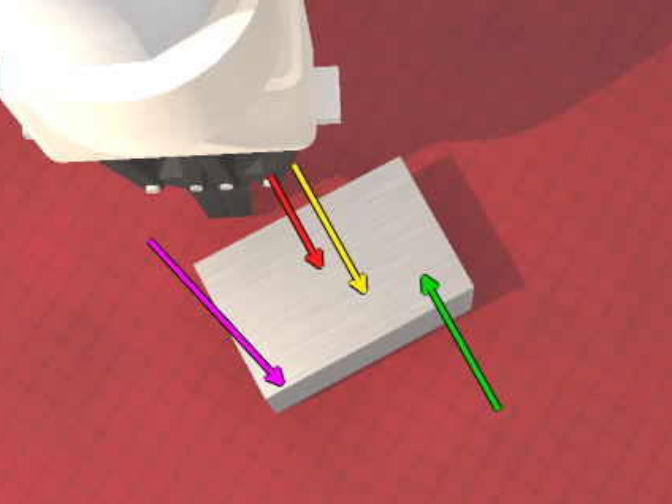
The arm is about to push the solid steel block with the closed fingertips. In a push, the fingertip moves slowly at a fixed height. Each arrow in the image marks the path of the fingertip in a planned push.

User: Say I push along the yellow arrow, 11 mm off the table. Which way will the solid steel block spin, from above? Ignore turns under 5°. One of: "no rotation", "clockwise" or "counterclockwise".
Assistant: clockwise
